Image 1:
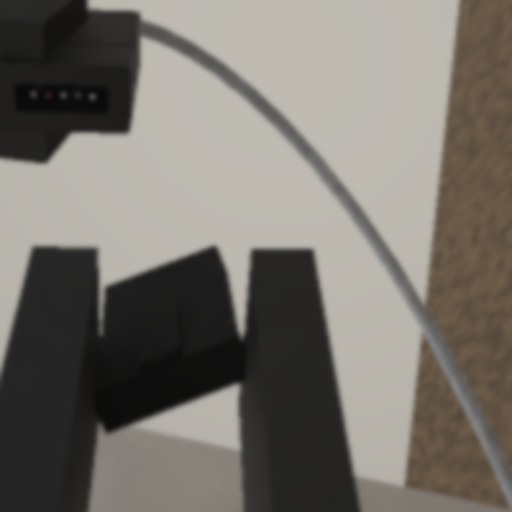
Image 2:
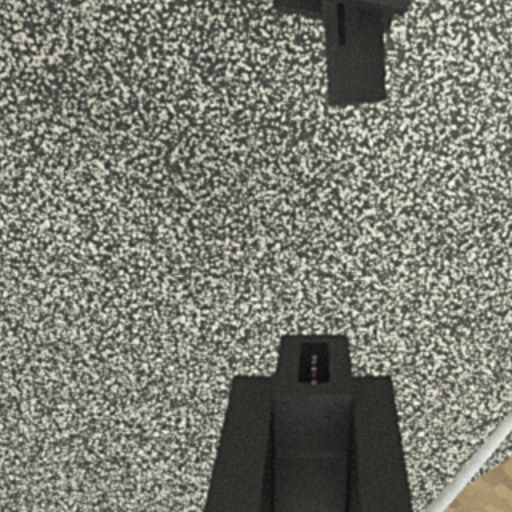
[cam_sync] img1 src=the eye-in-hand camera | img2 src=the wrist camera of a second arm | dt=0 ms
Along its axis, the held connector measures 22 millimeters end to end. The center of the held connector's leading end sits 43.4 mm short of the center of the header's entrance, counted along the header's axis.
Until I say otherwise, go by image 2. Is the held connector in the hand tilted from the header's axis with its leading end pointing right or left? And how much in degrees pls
5.2° right
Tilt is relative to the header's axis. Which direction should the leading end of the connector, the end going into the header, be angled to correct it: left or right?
left
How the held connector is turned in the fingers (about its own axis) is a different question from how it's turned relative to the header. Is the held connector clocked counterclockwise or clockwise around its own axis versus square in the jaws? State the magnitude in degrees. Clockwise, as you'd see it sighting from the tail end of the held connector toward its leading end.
22.1° counterclockwise
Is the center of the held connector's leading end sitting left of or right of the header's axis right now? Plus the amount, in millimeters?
5.8 mm right
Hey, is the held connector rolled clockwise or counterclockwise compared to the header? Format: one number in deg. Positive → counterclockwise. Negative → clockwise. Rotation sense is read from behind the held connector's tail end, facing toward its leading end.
22.0
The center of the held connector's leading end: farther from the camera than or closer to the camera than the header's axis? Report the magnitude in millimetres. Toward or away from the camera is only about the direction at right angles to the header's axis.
19.3 mm farther
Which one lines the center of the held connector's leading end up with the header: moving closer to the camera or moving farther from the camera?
Closer
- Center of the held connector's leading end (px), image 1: [166, 280]
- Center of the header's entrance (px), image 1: [62, 98]
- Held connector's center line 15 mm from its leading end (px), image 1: [170, 347]
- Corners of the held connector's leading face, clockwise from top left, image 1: [103, 285], [216, 242], [229, 274], [117, 317]
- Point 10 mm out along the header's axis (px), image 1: [53, 123]
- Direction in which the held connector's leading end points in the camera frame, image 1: [-0.15, -0.27, 0.95]
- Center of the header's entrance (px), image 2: [314, 361]
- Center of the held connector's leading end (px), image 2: [355, 104]
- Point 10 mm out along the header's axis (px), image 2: [315, 306]
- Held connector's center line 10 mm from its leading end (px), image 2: [353, 47]
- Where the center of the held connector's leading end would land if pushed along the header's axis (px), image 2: [346, 320]
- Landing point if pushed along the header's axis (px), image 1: [173, 135]
